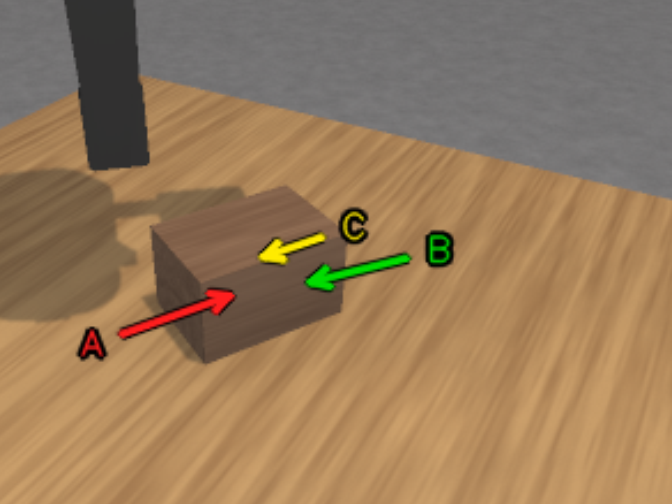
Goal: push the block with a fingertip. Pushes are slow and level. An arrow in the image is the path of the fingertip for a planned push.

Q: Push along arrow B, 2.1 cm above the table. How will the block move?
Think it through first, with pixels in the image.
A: The push goes from (406, 258) to (310, 282).
In the image, it goes mostly left.
The center of mass is at (248, 269).
The push's line passes below the center of mass.
Pushing left, below the center of mass, turns it clockwise.
Answer: It slides, and turns clockwise by about 20° (seen from above).
